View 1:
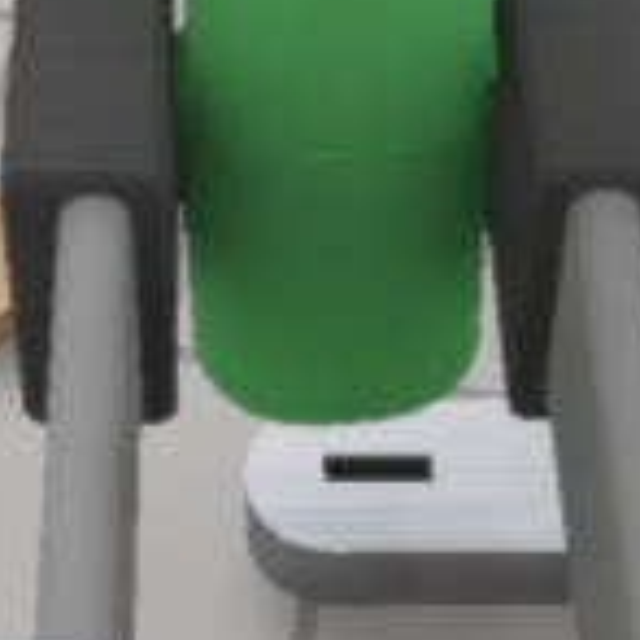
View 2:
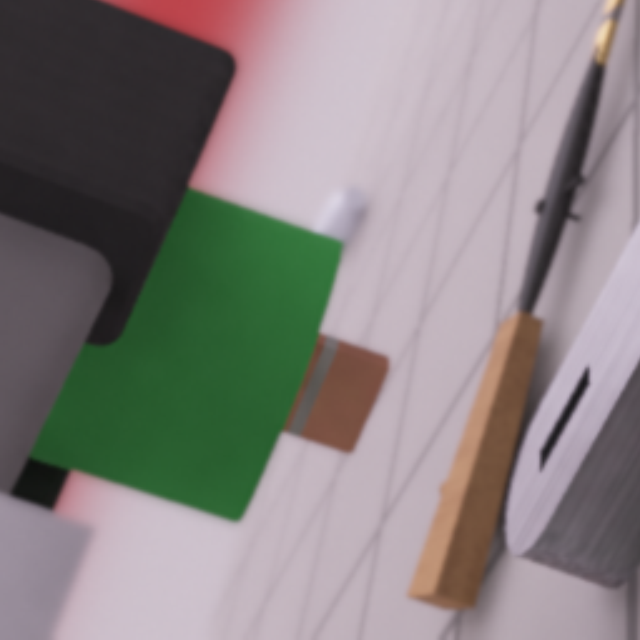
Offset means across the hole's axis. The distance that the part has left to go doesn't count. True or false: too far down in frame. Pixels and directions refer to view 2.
True
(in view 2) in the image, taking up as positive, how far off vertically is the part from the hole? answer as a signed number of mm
-3.8 mm
